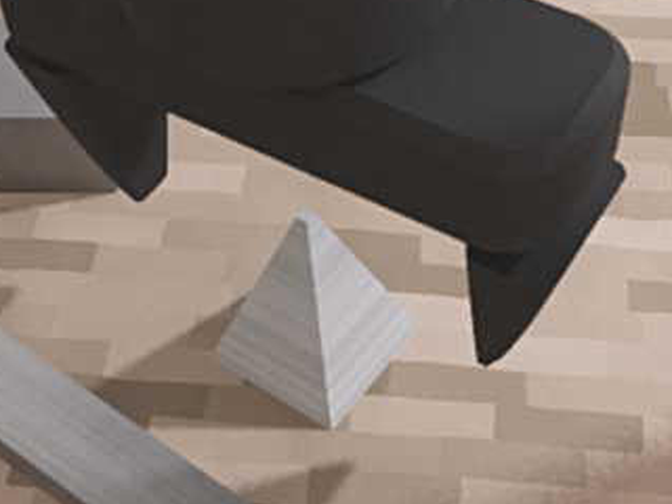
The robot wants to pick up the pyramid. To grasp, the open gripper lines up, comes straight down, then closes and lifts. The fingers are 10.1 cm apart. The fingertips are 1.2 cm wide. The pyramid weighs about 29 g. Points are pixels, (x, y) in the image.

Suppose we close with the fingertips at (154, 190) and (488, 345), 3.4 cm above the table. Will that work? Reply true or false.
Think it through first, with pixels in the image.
Way in: clear.
The fingers overlap it by 1.9 cm from their tips.
Width at the pads: 1.7 cm
Once gripped, the pads press on it about 20° from head-on.
Weight: about 29 g
Center of mass: (313, 309), 0.1 cm horizontally from the middle of where it's gripped
The pads can hold that.
Answer: true
